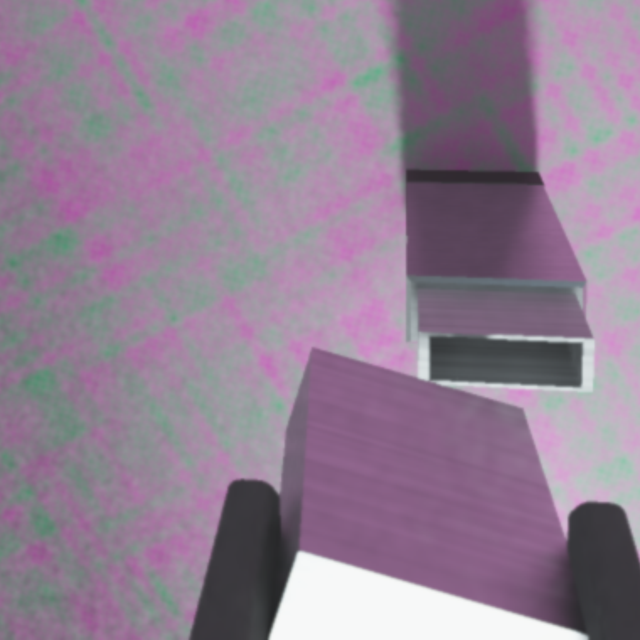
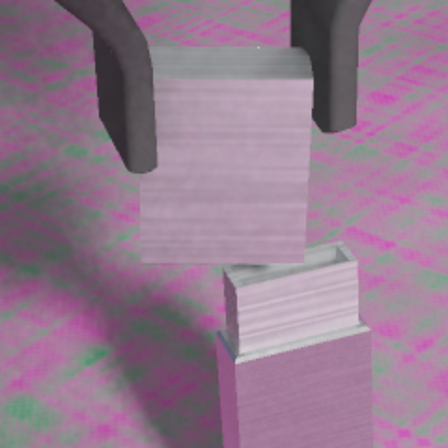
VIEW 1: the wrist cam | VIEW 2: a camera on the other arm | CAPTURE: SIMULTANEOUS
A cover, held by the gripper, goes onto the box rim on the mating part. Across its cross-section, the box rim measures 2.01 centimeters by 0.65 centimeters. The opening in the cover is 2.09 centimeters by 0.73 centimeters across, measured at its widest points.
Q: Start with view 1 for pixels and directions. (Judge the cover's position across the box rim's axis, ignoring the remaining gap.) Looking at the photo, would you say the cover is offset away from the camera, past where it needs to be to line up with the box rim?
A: Yes

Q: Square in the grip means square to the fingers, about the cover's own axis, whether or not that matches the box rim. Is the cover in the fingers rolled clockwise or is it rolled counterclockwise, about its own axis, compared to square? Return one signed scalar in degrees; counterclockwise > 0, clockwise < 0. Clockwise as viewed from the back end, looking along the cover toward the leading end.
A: -17

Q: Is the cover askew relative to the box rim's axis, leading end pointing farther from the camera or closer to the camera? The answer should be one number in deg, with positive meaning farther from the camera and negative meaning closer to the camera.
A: -2

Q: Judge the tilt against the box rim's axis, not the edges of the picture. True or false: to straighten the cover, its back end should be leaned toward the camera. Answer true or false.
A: true

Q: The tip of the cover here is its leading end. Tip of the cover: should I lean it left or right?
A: Right.

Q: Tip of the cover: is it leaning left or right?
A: Left.

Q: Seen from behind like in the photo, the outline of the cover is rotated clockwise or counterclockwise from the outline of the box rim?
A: clockwise

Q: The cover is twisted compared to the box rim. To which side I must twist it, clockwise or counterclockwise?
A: Counterclockwise
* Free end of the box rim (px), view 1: (504,361)
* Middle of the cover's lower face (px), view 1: (403,416)
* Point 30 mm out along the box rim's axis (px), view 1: (541,539)
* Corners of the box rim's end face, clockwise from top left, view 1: (418,332), (594,339), (592,391), (418,383)
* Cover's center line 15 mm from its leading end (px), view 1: (413,511)
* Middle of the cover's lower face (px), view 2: (221,246)
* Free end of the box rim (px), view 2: (290,264)
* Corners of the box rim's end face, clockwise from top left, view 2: (222,267), (341,240), (357,260), (236,288)
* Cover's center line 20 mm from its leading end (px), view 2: (224,128)
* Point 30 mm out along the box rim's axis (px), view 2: (282,91)
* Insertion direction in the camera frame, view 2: [0.05, 0.88, 0.48]
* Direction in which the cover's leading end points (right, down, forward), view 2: [-0.03, 0.87, 0.49]
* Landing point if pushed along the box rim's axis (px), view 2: (224,290)
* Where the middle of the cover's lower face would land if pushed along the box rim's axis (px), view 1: (403,379)

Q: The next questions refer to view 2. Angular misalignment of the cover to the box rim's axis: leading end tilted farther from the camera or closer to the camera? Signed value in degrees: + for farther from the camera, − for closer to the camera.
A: 1
